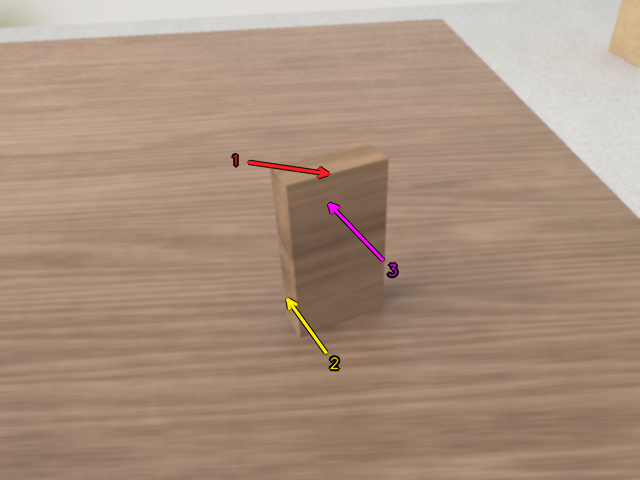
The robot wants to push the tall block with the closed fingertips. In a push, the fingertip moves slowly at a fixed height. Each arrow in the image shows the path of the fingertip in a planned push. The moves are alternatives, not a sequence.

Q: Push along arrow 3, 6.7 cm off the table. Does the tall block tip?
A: Yes.

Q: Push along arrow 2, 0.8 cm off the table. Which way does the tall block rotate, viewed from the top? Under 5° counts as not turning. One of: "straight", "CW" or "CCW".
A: CW
